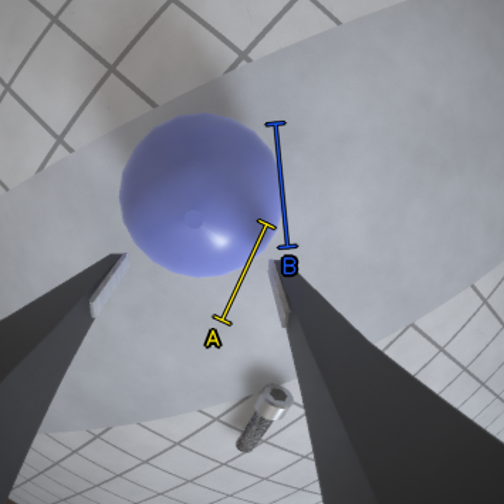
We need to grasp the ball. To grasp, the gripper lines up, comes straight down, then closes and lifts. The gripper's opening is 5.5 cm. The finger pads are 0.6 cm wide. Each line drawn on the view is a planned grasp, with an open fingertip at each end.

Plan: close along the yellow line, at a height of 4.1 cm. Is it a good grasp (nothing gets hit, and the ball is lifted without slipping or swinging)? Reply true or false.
false
